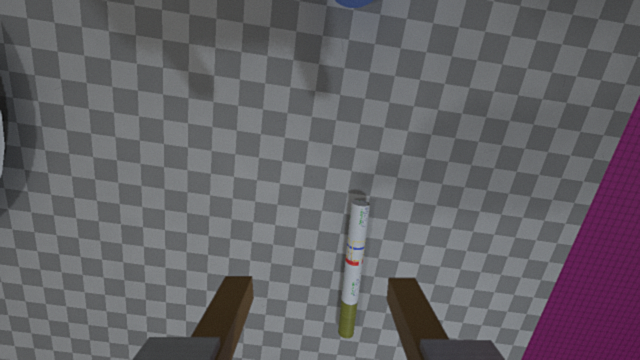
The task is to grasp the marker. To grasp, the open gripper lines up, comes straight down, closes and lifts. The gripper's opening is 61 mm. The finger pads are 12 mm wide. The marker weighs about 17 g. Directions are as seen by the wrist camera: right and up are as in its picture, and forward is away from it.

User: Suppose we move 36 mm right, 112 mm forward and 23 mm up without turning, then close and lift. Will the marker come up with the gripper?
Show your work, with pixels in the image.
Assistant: Open fingertips: (325, 208) and (394, 209)
Their height above the table: 6 mm
Way in: clear.
The fingers overlap it by 11 mm from their tips.
Width at the pads: 16 mm
Once gripped, the pads press on it head-on.
Weight: about 17 g
Center of mass: (352, 272), 64 mm horizontally from the middle of where it's gripped
The pads can hold that.
Answer: Yes.
